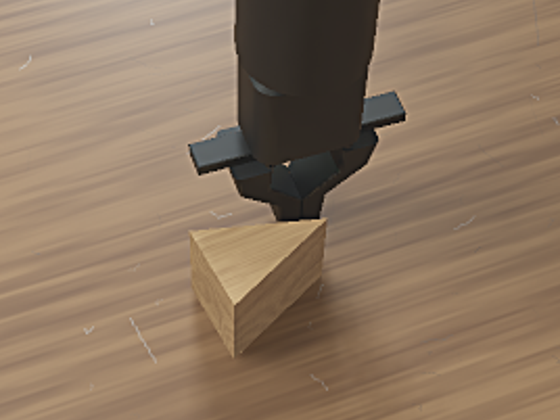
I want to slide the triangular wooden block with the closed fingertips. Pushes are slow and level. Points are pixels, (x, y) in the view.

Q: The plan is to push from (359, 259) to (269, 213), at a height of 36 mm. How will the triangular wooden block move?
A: It slides, and turns counterclockwise by about 60° (seen from above).
